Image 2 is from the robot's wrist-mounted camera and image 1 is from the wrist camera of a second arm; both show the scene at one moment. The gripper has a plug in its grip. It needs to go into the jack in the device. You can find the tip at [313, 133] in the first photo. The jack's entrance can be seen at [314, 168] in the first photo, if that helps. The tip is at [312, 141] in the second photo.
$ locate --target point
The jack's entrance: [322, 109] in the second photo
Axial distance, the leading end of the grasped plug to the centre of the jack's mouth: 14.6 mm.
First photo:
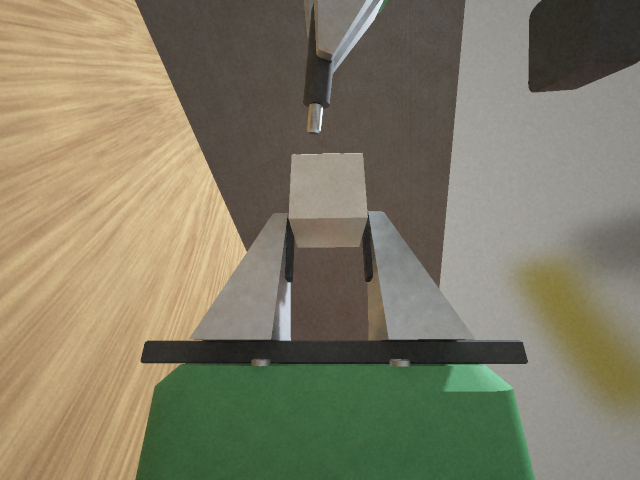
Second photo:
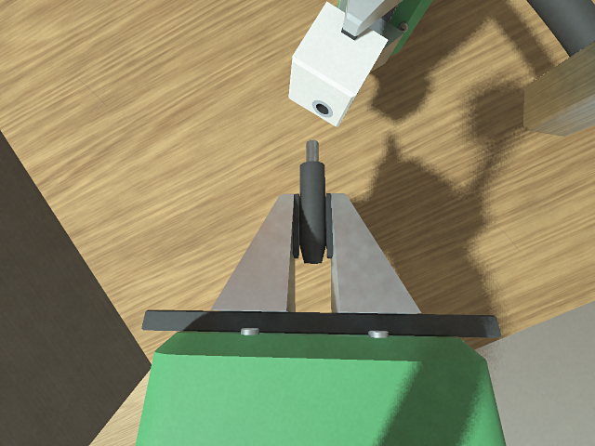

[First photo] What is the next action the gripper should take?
Swing the plug's back end 5 degrees left and 29 degrees away from the camera, pivoting on its tip. Move the plug 0.6 mm right and 3.2 mm away from the camera. Then push it straight in.
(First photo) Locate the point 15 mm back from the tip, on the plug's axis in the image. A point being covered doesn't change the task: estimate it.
[317, 93]
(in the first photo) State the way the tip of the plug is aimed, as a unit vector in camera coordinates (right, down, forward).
[-0.10, 0.99, 0.12]
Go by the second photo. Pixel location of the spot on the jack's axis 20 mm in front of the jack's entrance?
[299, 148]
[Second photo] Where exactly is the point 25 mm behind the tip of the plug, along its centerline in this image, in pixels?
[312, 199]
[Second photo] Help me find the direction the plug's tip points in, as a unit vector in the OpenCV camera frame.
[0.01, -0.98, 0.19]
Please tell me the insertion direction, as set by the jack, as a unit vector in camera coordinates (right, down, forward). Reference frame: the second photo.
[0.49, -0.86, 0.11]
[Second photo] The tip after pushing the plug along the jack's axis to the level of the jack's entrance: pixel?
[328, 113]
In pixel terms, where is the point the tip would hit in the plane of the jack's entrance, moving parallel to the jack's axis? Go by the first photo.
[313, 163]
